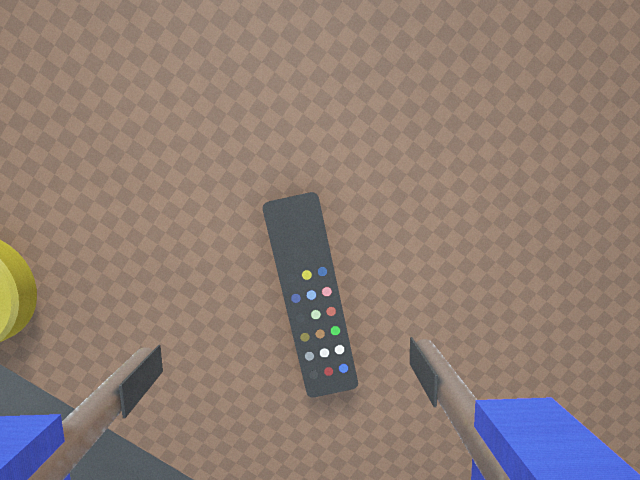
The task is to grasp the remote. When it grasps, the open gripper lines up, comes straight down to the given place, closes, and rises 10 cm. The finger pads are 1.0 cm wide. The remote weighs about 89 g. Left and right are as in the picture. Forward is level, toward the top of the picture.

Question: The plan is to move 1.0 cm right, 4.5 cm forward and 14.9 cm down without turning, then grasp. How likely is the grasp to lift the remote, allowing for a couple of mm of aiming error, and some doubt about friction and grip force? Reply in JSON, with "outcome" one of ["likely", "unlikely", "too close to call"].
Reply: {"outcome": "likely"}
